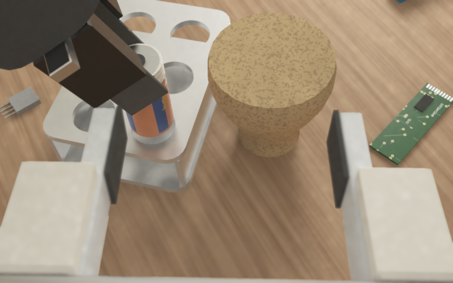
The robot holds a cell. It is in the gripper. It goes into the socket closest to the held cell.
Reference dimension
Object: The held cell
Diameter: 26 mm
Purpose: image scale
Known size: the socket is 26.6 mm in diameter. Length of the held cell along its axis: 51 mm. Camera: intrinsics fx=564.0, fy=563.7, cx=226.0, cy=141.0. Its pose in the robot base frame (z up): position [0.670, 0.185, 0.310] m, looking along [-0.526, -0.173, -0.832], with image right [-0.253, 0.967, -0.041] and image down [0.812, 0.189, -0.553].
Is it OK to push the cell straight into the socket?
Yes. It's lined up and straight, so push it straight in.

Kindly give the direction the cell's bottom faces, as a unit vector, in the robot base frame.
[0.00, 0.00, -1.00]

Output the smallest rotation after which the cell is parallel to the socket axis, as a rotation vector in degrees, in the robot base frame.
[0, 0, 0]

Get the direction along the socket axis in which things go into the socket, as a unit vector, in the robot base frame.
[0.00, 0.00, -1.00]

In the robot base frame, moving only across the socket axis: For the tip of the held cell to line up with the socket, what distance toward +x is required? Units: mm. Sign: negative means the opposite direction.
-0.2

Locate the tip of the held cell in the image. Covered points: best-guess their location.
(151, 119)

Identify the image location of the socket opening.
(153, 125)

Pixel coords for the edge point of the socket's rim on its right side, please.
(175, 120)

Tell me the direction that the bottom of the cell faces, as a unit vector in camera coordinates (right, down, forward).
[0.04, 0.55, 0.83]

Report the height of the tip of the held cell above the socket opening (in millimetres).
6.7 mm

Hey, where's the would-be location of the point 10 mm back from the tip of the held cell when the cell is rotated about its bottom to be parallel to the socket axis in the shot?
(148, 108)

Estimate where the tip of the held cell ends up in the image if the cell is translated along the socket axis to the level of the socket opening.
(153, 125)
